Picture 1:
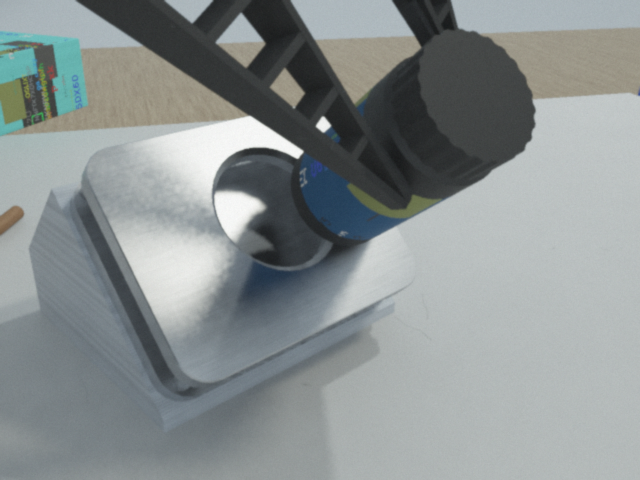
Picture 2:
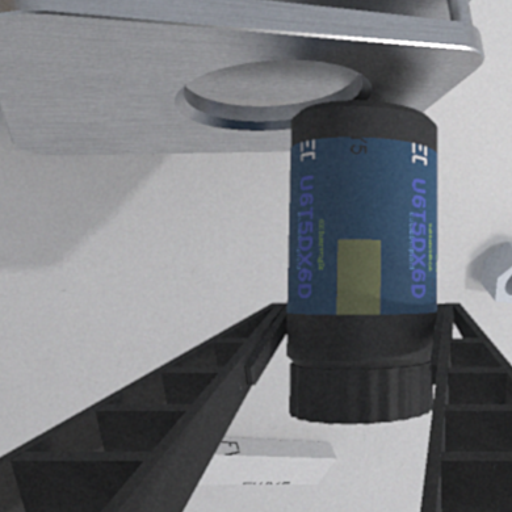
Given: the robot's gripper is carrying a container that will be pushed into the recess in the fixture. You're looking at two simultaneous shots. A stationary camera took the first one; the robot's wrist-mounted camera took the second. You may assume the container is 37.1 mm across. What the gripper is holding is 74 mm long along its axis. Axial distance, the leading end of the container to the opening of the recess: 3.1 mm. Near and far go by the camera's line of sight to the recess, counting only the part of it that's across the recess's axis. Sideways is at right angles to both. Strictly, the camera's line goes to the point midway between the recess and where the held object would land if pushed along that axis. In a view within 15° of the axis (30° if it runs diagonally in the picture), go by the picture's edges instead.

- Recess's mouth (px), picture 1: (277, 206)
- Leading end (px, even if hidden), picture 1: (339, 193)
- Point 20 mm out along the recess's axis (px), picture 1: (306, 175)
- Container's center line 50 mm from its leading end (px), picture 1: (424, 133)
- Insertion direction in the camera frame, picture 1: [-0.48, 0.41, 0.77]
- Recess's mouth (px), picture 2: (277, 100)
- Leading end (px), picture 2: (365, 119)
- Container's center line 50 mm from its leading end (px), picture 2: (363, 314)
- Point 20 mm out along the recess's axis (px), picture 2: (290, 183)
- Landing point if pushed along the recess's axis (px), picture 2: (363, 107)
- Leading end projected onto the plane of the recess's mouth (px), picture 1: (334, 198)

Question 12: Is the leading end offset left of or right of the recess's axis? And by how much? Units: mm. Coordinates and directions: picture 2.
Right, 20 mm

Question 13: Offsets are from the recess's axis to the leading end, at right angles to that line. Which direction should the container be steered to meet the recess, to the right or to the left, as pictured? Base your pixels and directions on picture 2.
It should be steered to the left.

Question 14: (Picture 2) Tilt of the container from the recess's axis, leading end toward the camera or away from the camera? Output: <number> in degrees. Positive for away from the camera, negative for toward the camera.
-3.6

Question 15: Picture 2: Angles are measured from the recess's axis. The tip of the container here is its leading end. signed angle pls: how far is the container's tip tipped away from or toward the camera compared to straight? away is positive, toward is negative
-3.6°

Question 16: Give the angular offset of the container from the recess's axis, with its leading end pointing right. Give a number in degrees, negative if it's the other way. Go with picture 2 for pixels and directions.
9.5

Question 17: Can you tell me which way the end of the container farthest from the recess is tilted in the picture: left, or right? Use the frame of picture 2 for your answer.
Left

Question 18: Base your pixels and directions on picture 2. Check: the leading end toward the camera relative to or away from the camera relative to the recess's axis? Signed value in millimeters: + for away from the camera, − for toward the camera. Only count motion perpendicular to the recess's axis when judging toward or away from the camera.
12

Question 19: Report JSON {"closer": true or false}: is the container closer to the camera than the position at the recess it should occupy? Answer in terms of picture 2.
{"closer": false}
